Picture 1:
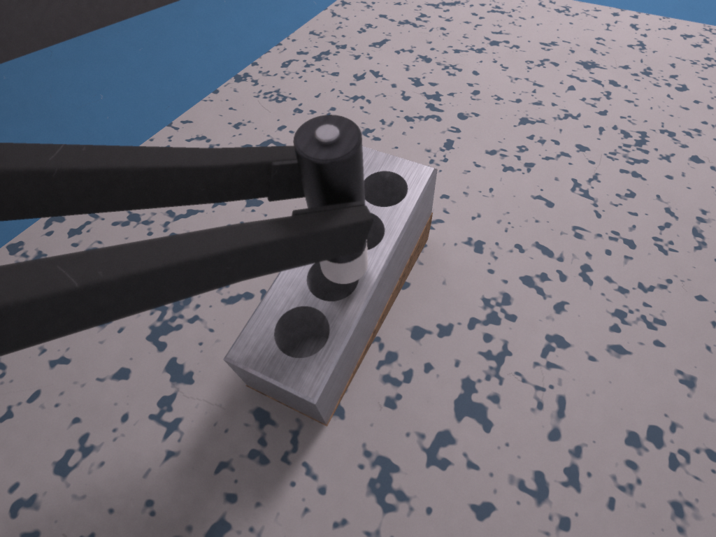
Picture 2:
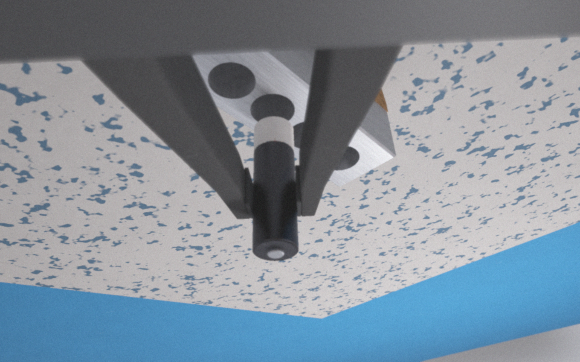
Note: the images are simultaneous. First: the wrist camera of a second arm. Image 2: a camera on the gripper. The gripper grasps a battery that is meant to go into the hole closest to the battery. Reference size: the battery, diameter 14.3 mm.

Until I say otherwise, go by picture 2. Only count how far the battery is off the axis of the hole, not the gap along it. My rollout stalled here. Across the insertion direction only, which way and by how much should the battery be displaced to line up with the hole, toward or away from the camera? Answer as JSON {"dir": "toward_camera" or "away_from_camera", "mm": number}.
{"dir": "toward_camera", "mm": 4}

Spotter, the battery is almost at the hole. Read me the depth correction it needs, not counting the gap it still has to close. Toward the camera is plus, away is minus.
+4 mm

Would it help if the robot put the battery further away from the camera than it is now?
No
